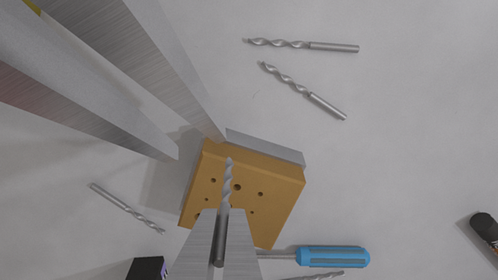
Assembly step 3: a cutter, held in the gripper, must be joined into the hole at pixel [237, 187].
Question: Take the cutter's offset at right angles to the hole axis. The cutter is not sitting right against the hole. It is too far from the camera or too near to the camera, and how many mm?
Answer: Too near to the camera, by 28 mm.
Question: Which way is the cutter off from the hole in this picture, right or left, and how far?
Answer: Left, 5 mm
